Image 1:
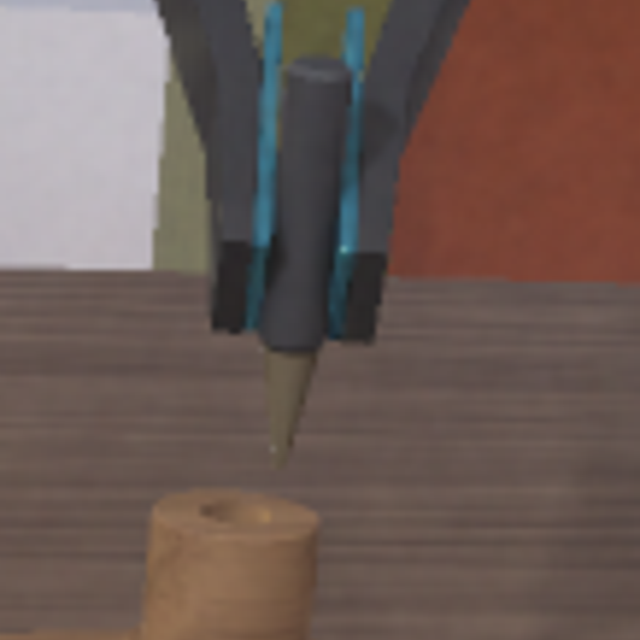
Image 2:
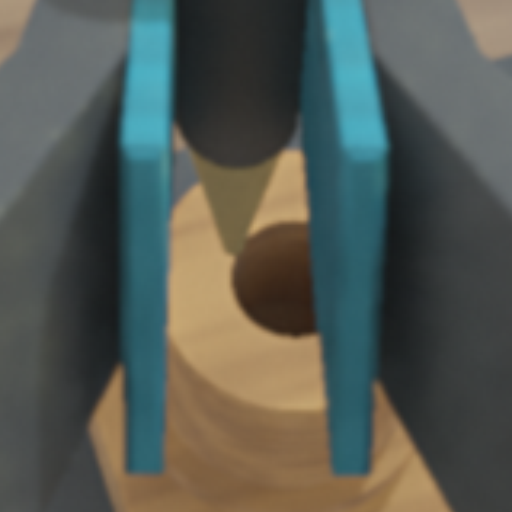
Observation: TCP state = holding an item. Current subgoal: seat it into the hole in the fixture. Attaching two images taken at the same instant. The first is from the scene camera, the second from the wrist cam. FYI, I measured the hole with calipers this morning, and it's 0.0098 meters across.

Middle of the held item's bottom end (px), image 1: (278, 468)
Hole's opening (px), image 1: (236, 513)
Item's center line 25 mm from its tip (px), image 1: (297, 285)
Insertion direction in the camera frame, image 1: [-0.09, 0.97, 0.22]
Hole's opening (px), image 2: (293, 278)
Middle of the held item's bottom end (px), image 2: (232, 246)
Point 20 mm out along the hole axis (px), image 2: (308, 166)
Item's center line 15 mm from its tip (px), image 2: (236, 137)
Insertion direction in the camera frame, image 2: [-0.01, 0.49, 0.87]
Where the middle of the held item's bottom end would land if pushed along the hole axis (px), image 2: (230, 279)
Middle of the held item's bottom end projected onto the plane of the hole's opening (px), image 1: (274, 516)
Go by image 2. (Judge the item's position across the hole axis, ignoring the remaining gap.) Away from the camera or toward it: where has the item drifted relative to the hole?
Toward it
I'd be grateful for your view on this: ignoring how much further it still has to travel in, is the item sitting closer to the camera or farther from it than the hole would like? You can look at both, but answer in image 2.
closer
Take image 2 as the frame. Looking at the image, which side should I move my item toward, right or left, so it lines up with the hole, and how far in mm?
Right, 4.8 mm
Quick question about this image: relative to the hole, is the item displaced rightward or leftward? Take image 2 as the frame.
It's displaced leftward.
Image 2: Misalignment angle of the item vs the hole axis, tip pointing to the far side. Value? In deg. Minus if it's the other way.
-7
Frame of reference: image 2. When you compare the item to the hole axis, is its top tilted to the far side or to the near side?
Far side
